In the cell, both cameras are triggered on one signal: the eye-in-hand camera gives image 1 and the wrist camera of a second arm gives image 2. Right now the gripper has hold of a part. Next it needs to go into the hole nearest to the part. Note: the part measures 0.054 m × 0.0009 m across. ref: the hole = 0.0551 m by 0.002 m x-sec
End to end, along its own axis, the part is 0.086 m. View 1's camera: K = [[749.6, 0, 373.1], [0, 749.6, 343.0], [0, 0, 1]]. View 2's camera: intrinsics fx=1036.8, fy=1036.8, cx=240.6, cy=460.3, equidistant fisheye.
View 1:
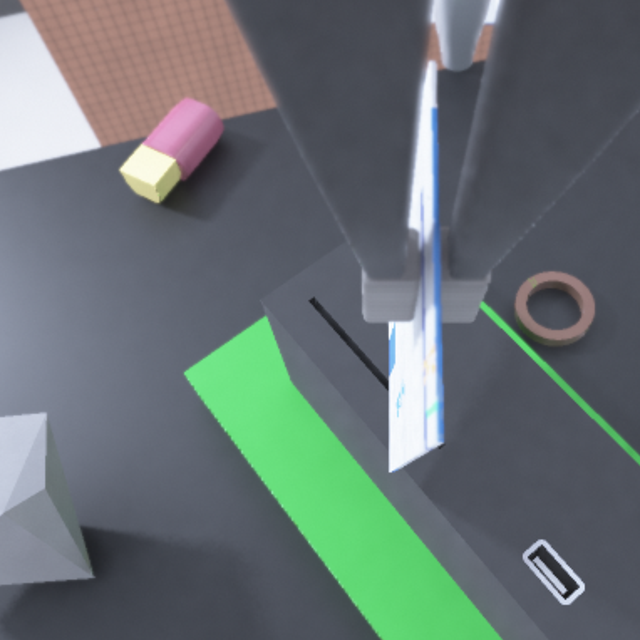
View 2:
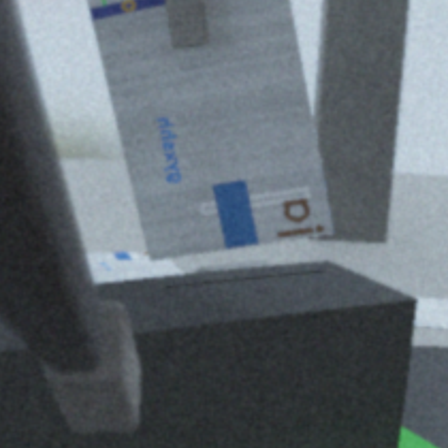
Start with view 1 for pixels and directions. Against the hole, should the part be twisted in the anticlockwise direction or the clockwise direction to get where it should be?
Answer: anticlockwise
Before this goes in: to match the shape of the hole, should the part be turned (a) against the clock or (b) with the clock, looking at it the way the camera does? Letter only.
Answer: a
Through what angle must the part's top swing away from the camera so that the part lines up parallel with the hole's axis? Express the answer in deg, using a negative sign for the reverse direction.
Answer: 15
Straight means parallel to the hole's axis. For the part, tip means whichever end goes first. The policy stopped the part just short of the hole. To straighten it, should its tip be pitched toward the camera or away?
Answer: Its tip should be pitched toward the camera.
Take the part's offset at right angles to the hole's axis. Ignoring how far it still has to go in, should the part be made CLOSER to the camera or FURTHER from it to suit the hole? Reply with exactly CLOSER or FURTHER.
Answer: FURTHER
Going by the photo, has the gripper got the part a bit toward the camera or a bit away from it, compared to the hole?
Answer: A bit toward the camera, 3 mm.
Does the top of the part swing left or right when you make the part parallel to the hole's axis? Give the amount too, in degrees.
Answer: 4 degrees left
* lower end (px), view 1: [390, 361]
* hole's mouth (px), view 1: [373, 368]
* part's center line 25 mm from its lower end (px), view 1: [399, 339]
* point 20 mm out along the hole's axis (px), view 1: [369, 333]
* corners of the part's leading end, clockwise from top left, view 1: [388, 262], [392, 262], [393, 466], [389, 466]
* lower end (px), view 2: [240, 247]
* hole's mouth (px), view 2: [249, 278]
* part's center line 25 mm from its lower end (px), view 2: [222, 164]
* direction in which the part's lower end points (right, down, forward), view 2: [0.20, 0.86, 0.48]
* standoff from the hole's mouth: 10 mm
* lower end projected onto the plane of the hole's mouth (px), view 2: [238, 281]
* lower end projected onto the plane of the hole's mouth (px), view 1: [392, 378]
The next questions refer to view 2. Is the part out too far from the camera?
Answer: No
